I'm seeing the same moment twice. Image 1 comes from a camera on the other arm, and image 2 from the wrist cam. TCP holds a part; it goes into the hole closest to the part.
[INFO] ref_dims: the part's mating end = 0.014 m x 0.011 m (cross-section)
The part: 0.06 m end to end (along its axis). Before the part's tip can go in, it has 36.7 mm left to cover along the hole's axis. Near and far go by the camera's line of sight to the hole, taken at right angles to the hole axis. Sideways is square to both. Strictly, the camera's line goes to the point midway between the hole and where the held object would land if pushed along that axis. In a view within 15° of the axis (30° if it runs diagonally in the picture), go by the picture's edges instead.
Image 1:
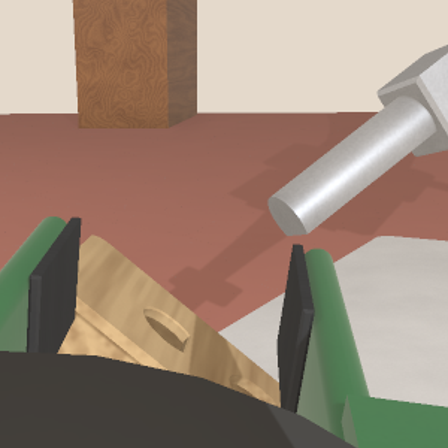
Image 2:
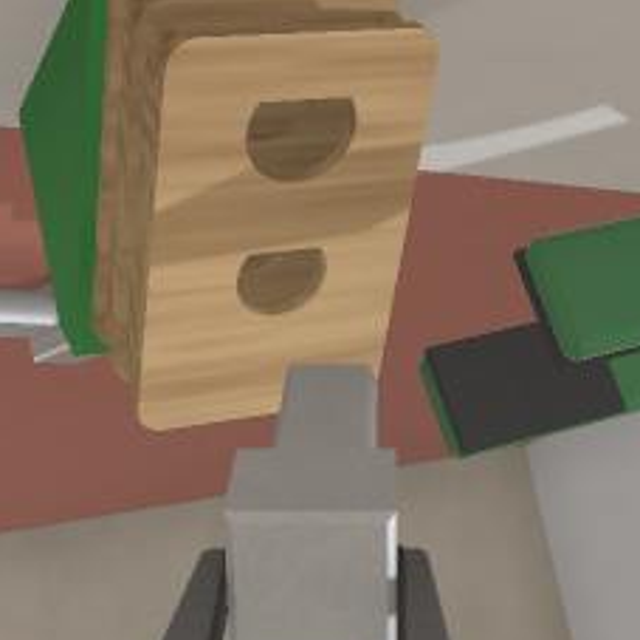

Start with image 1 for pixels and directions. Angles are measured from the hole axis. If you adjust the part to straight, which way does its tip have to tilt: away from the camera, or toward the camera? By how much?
Away from the camera, 29 degrees
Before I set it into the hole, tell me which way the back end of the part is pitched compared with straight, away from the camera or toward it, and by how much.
Away from the camera by 29°
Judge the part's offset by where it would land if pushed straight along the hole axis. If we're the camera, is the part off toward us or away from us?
away from us
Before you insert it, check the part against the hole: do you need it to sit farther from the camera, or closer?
Closer
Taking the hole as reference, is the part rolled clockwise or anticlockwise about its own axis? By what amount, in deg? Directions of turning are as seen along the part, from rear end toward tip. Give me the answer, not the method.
anticlockwise, 6 degrees
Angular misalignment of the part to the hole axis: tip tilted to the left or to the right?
left
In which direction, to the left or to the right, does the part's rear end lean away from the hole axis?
right
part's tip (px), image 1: (287, 221)
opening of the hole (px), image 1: (170, 330)
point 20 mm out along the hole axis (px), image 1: (224, 268)
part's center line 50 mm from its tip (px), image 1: (441, 99)
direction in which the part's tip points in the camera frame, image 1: [-0.77, 0.62, -0.16]
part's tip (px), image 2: (330, 388)
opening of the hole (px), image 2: (281, 277)
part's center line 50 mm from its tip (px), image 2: (315, 550)
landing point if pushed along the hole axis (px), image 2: (244, 258)
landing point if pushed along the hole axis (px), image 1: (189, 333)
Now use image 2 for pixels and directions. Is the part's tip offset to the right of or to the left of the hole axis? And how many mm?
left, 3.4 mm
